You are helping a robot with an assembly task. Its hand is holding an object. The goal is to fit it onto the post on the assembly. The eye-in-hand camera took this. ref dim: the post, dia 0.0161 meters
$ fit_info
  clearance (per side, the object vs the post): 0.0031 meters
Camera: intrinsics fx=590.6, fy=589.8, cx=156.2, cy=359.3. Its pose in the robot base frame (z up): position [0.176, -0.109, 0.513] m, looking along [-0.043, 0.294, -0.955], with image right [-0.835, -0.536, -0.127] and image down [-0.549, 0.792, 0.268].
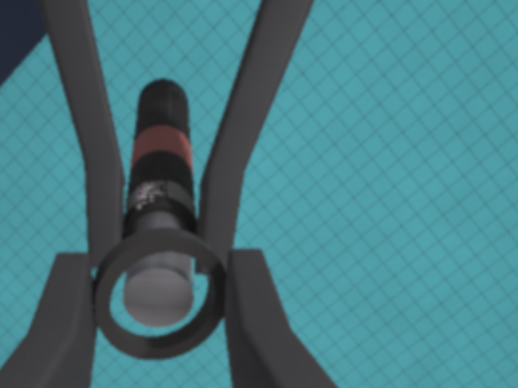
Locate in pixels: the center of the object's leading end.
(157, 291)
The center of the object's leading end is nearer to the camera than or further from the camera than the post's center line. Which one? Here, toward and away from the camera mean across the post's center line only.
nearer
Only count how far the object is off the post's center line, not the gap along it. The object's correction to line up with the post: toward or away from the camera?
Away
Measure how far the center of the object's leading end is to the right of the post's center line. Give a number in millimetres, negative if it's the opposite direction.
-0.2
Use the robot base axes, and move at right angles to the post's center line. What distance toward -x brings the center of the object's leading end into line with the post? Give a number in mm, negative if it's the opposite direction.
2.2
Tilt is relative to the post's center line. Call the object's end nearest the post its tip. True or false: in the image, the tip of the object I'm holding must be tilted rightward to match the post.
True
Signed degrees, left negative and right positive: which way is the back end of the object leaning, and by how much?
+14°
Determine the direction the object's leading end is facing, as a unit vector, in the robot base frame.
[0.45, -0.06, -0.89]
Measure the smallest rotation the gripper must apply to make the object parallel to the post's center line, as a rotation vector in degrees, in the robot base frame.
[-12, 7, -7]
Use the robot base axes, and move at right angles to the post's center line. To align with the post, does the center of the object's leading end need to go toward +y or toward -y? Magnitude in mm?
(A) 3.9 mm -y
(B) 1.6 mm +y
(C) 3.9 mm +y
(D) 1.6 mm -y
C
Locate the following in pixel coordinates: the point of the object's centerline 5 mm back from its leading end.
(163, 301)
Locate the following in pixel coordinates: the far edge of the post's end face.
(157, 327)
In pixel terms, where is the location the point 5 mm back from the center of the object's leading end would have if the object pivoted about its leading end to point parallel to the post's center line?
(157, 304)
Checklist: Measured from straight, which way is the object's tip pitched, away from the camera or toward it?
The tip is pitched 8° away from the camera.
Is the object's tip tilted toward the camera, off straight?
No.
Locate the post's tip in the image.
(158, 299)
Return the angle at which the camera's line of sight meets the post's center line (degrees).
35°
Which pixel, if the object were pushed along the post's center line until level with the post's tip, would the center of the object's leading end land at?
(157, 280)
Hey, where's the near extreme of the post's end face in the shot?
(158, 268)
